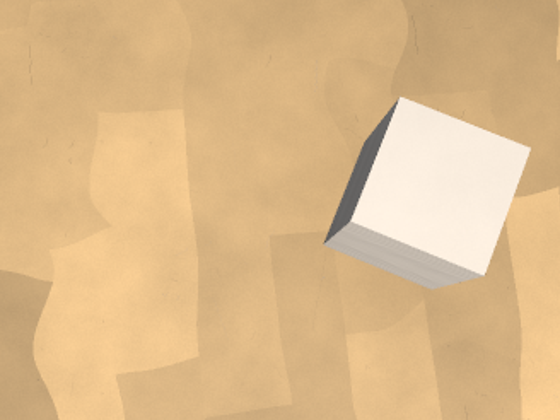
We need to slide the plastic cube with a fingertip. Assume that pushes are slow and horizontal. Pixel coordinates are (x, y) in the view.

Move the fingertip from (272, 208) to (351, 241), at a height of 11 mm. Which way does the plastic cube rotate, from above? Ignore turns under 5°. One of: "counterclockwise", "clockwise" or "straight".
counterclockwise
